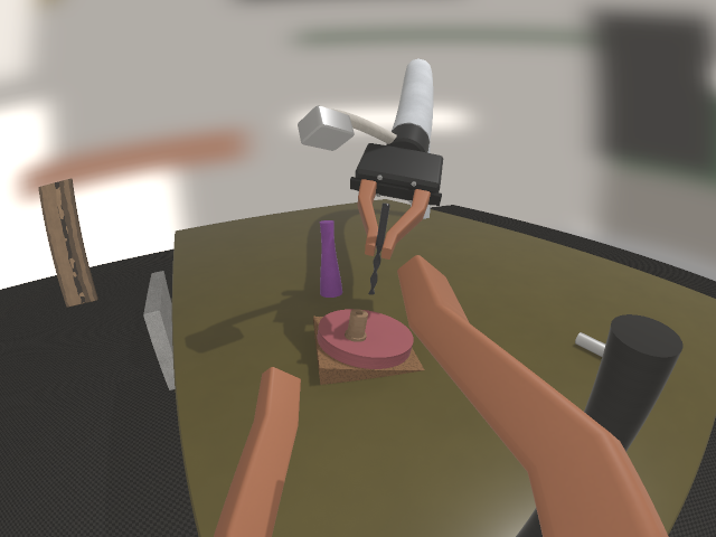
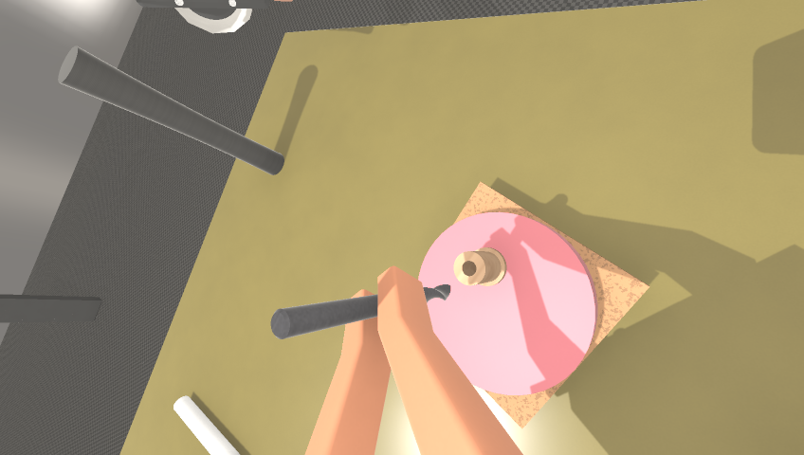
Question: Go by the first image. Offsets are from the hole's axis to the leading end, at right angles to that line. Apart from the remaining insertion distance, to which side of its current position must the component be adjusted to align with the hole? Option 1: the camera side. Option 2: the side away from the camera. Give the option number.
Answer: 1
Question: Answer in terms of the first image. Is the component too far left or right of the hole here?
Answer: right
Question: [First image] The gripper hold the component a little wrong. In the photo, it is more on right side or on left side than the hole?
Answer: Right side
